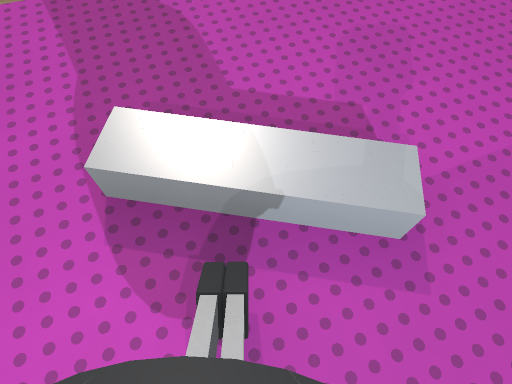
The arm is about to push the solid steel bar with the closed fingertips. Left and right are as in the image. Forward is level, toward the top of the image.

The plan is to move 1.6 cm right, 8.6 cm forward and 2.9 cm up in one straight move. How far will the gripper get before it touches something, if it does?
About 3.1 cm
